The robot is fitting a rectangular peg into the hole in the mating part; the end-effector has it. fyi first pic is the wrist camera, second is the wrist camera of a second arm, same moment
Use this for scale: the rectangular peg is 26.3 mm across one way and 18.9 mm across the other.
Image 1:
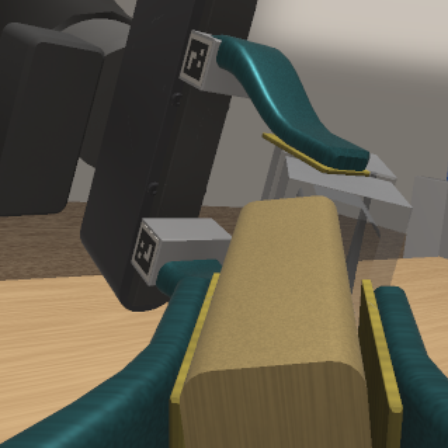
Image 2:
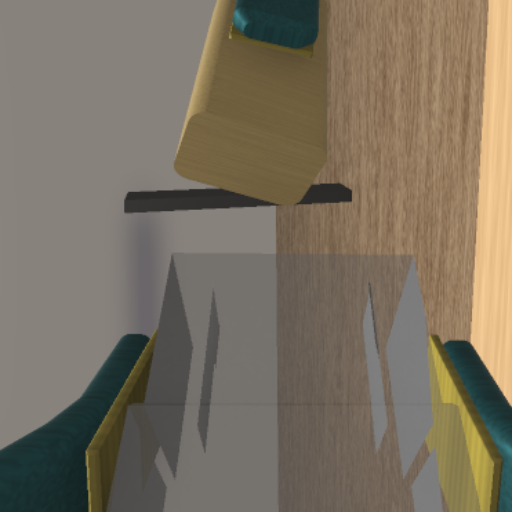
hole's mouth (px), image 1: [330, 267]
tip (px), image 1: [292, 263]
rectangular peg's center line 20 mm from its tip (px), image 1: [290, 318]
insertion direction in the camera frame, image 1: [-0.07, -0.13, 0.99]
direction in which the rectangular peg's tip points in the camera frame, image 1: [0.00, -0.16, 0.99]
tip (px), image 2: [249, 163]
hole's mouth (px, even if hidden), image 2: [291, 305]
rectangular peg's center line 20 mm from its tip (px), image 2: [258, 94]
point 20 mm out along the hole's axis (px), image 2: [291, 218]
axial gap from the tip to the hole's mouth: 23.0 mm
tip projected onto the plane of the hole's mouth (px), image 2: [241, 263]
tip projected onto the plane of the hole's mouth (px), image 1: [288, 223]
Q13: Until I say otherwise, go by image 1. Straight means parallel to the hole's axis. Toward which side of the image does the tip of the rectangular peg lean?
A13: Right
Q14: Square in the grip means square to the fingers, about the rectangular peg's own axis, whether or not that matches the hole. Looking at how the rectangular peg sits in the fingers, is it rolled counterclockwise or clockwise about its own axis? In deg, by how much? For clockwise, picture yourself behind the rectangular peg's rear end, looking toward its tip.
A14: 8° counterclockwise
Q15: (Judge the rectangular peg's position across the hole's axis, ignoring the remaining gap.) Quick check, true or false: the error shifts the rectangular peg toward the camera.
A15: True
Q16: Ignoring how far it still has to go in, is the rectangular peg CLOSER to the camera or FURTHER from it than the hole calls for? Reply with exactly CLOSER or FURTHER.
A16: CLOSER
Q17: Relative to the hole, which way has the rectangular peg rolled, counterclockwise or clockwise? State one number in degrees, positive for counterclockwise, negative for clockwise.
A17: 20
